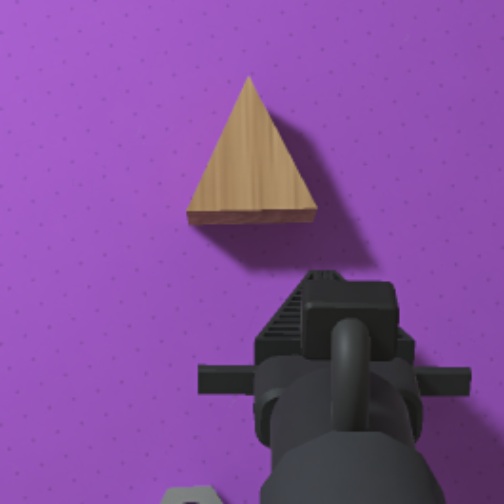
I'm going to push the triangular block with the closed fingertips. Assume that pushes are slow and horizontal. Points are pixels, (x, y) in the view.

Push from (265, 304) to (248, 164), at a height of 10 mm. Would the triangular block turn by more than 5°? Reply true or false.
false
